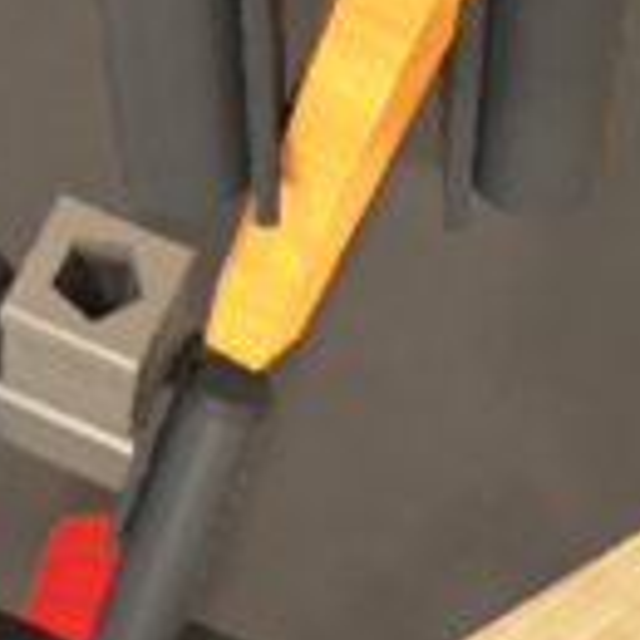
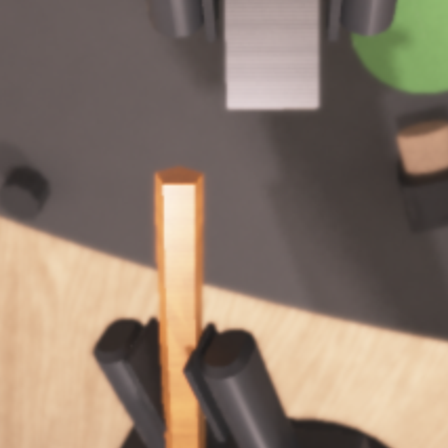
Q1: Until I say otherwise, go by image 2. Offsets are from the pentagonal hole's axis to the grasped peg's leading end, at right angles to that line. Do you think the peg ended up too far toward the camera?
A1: Yes
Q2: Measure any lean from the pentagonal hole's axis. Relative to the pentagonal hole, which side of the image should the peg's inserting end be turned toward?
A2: Left
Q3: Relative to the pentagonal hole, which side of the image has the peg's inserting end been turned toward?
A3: Right
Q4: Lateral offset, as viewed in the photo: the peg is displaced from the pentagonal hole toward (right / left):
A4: Left
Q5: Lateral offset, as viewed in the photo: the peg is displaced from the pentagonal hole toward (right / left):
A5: Left
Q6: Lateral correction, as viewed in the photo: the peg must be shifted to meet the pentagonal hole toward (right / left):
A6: Right
